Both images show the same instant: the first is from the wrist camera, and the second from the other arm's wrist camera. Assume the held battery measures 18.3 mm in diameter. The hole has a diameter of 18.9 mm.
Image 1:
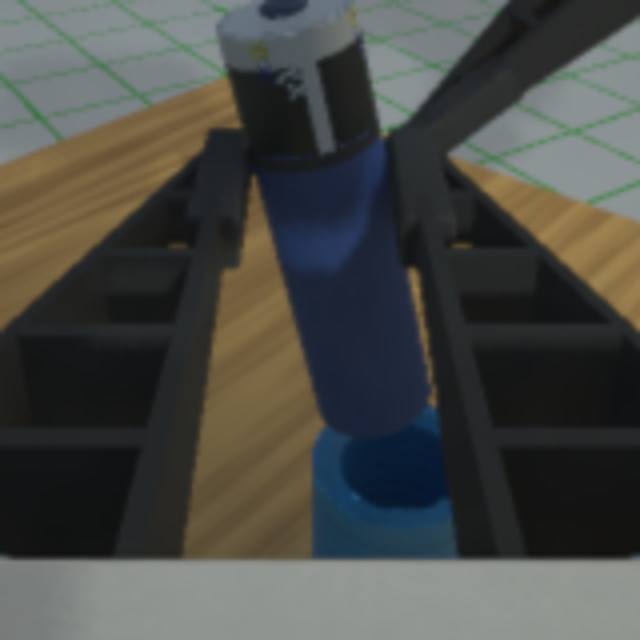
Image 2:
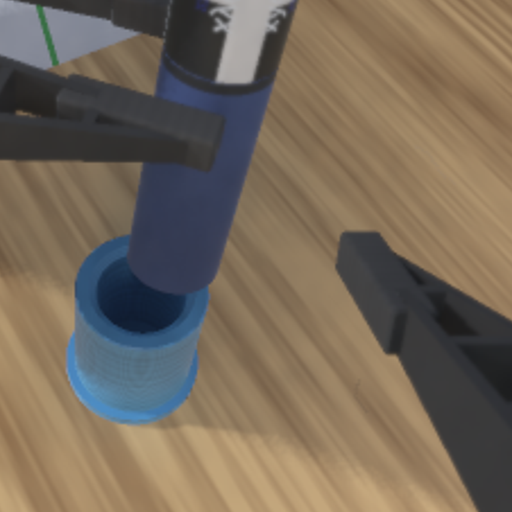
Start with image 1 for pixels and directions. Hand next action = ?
Swing the held battery's rear end 12° right, pivoting on its bottom. Move the held battery 4.2 mm right and 4.2 mm to the near side. Then push it straight in.
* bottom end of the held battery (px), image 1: (374, 397)
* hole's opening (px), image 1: (399, 456)
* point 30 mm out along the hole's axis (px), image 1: (407, 300)
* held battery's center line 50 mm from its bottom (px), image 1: (308, 115)
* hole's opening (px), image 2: (141, 288)
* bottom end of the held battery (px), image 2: (172, 260)
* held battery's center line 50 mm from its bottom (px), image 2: (223, 41)
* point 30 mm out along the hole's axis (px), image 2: (153, 203)
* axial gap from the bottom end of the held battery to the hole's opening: 8.0 mm
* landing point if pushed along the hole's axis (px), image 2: (168, 280)
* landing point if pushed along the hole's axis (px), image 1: (373, 435)

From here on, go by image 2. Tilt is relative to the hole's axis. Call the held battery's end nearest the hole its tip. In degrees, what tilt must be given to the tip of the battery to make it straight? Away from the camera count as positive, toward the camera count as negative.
+12°

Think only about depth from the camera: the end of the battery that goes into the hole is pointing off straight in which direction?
Toward the camera
